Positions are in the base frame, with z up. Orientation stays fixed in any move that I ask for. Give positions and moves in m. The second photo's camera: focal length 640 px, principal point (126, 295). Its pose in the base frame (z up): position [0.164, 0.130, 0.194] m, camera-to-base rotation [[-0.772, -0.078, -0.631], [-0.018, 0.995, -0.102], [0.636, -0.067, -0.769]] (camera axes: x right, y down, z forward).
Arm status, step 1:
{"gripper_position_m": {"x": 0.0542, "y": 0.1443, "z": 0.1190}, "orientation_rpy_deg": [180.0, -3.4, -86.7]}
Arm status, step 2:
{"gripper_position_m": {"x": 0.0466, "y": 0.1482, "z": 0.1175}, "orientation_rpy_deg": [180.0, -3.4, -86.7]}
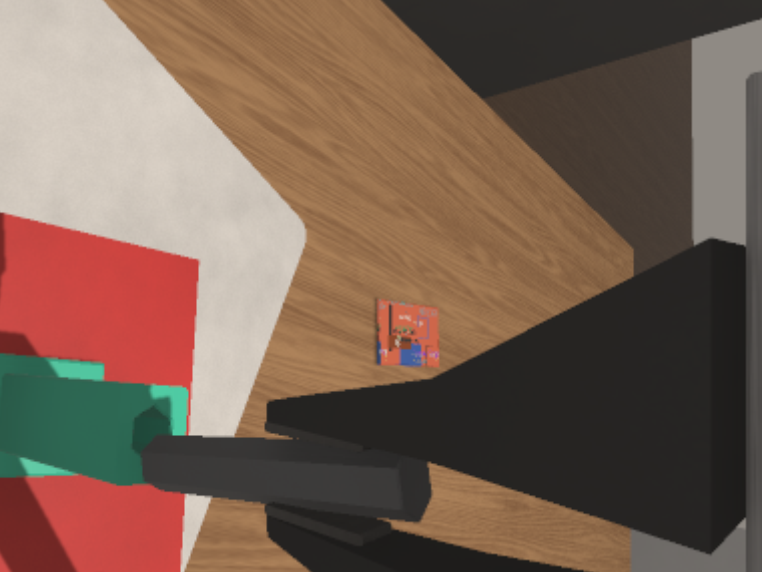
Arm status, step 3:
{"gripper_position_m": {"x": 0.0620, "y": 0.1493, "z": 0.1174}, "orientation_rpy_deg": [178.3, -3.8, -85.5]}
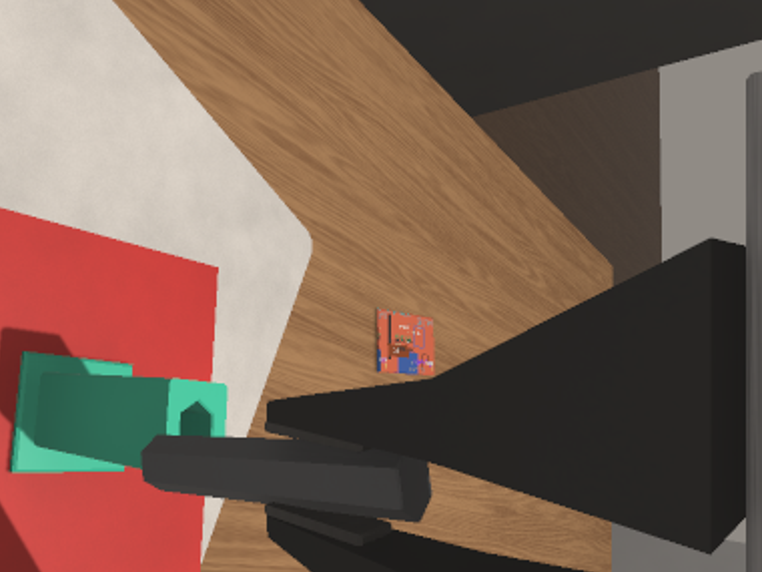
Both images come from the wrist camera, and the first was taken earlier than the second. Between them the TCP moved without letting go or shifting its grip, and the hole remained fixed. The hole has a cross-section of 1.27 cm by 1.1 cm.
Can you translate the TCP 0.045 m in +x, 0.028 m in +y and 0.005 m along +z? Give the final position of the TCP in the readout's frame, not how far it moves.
{"x": 0.1070, "y": 0.1773, "z": 0.1224}
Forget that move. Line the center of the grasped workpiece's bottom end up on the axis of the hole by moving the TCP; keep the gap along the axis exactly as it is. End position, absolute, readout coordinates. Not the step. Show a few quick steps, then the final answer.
Now at {"x": 0.0620, "y": 0.1493, "z": 0.1174}
Move by {"x": -0.0147, "y": -0.0069, "z": 0.0000}
x: 0.0620 - 0.0147 = 0.0473
y: 0.1493 - 0.0069 = 0.1424
z: 0.1174 + 0.0000 = 0.1174
So: {"x": 0.0473, "y": 0.1424, "z": 0.1174}
